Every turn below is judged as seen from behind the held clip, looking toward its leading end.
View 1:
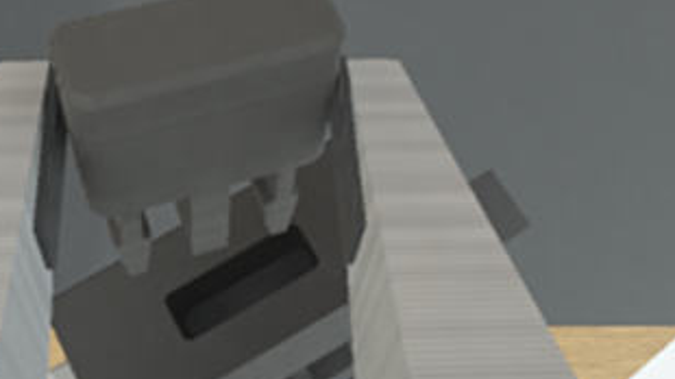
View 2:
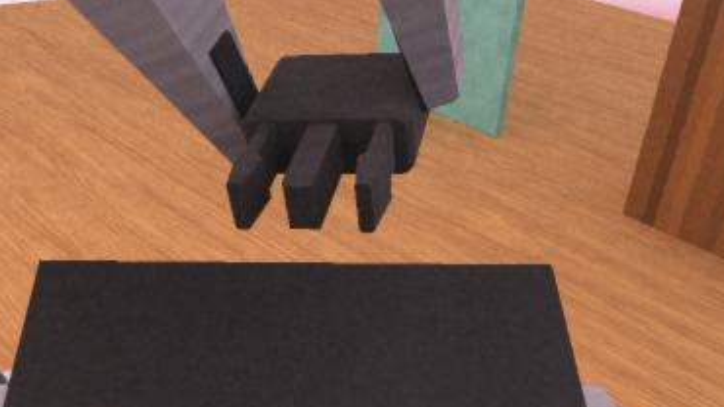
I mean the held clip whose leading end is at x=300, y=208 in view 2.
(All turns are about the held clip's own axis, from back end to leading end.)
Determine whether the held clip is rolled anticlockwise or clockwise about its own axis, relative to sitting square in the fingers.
anticlockwise
